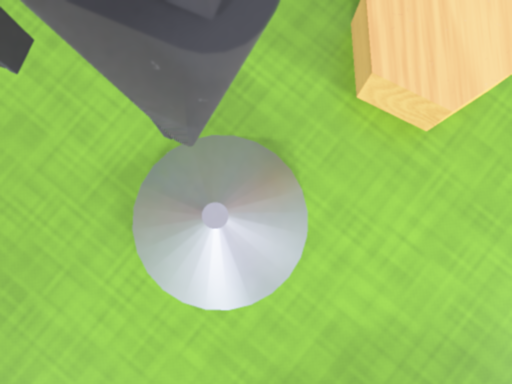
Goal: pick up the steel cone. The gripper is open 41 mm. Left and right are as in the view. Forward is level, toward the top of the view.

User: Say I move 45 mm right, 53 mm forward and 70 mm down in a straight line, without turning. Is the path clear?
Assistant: Yes.
